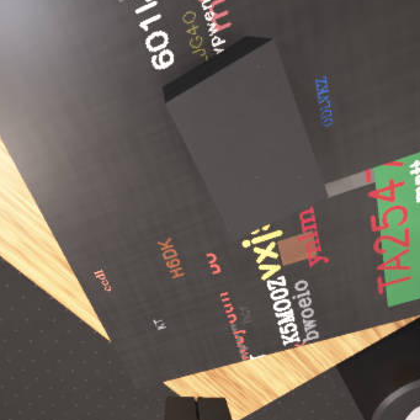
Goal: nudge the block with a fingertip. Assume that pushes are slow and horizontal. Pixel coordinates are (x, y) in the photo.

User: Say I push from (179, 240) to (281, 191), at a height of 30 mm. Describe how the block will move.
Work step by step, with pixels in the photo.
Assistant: In the photo, it goes mostly right.
The center of mass is at (240, 138).
The push's line passes below the center of mass.
Pushing right, below the center of mass, turns it counterclockwise.
Answer: It slides, and turns counterclockwise by about 45° (seen from above).
